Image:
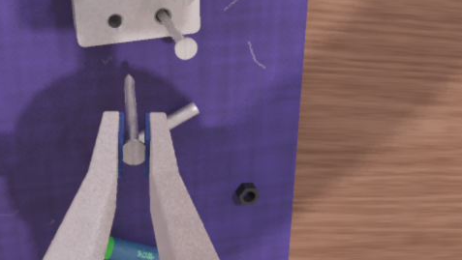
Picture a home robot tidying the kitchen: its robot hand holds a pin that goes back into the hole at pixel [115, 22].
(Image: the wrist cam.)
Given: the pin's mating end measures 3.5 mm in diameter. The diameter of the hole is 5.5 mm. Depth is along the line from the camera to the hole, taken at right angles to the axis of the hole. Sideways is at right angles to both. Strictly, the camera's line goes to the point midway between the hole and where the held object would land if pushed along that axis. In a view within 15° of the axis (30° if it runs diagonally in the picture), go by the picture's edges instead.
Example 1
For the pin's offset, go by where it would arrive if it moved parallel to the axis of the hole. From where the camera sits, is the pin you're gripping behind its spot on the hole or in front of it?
Behind
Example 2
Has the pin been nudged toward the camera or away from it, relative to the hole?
Away from it
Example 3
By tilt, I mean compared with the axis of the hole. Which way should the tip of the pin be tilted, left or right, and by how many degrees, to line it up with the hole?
Left, 8 degrees
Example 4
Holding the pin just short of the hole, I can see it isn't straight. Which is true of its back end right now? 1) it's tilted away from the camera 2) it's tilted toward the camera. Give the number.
2
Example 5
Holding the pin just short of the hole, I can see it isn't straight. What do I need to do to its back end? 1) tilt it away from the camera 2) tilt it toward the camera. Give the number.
1
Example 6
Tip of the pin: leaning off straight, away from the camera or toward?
Away
